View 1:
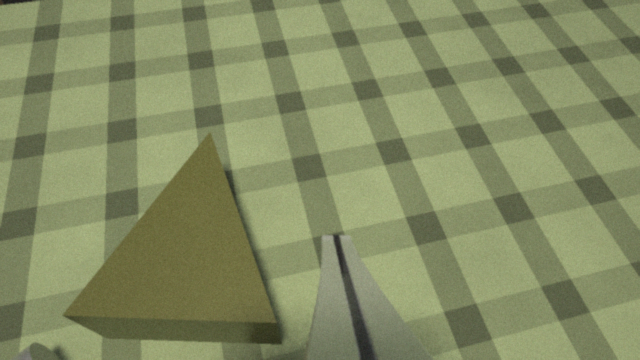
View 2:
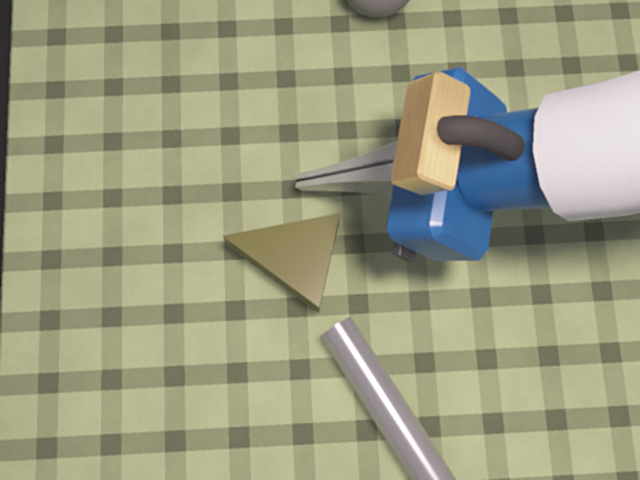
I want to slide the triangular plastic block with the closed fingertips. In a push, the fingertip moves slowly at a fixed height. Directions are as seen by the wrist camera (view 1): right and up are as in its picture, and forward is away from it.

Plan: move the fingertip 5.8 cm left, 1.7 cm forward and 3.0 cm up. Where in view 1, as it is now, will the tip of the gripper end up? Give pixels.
[192, 162]

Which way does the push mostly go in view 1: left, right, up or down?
left

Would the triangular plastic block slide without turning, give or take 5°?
No.
